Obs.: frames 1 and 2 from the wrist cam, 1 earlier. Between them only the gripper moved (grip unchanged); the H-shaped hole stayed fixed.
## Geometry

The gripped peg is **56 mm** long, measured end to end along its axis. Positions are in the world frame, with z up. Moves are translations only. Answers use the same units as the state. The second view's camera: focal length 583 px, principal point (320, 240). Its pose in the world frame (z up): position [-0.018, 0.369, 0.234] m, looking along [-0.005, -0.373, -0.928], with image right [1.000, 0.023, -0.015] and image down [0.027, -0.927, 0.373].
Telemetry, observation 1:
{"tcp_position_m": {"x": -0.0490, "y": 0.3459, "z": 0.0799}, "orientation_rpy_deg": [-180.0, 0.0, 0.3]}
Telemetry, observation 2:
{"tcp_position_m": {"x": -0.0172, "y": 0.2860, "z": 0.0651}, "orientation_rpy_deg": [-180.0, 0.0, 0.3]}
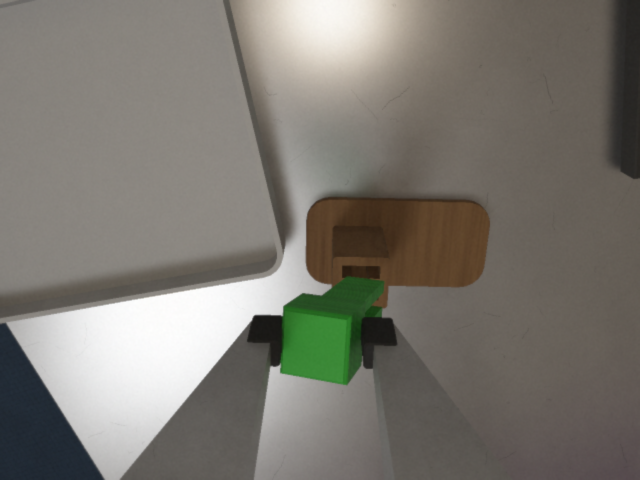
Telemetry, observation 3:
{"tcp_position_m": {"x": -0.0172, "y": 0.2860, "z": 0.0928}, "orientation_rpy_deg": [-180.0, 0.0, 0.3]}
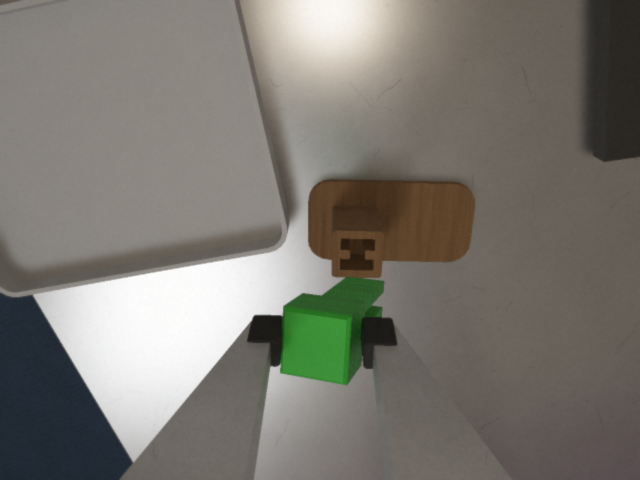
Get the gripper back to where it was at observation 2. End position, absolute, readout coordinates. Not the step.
{"x": -0.0172, "y": 0.2860, "z": 0.0651}

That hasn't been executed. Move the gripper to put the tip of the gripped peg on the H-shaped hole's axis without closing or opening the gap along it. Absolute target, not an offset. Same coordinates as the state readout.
{"x": -0.0174, "y": 0.2819, "z": 0.0928}
